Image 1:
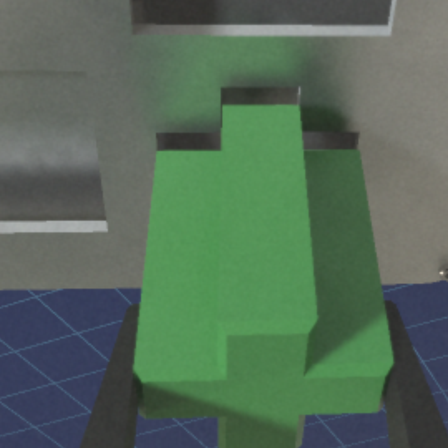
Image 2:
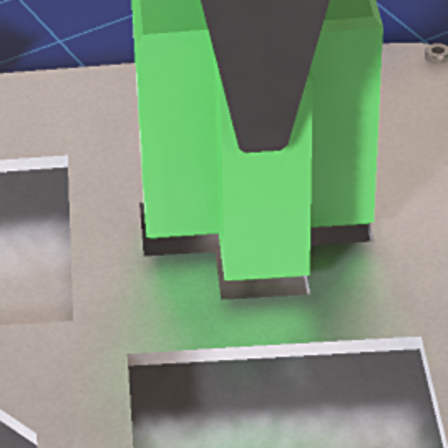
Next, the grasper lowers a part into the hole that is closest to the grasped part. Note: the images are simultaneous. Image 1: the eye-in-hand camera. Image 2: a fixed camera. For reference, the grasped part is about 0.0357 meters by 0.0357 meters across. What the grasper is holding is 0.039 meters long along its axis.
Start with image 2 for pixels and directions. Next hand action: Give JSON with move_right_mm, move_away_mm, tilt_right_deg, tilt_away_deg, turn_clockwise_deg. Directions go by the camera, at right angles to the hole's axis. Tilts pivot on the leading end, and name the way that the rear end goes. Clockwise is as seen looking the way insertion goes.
{"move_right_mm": -0.3, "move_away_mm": 0.0, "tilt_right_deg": 0, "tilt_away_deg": 0, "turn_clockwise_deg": 0}
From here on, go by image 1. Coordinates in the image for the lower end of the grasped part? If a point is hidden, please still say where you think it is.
(257, 169)
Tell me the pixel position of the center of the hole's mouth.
(257, 157)
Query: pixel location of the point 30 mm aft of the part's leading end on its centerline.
(262, 331)
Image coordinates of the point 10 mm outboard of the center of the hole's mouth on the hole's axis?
(258, 203)
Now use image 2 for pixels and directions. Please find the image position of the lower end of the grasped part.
(255, 209)
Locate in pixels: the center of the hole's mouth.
(253, 221)
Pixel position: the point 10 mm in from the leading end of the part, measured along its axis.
(255, 161)
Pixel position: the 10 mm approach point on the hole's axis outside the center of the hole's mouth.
(253, 173)
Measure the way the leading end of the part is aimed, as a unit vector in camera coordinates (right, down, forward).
[0.12, 0.76, 0.64]
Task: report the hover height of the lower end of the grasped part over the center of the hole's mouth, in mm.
2 mm
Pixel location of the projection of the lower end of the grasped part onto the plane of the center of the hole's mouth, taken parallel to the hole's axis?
(255, 221)
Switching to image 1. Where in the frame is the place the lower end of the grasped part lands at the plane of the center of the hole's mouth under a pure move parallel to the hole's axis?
(257, 158)
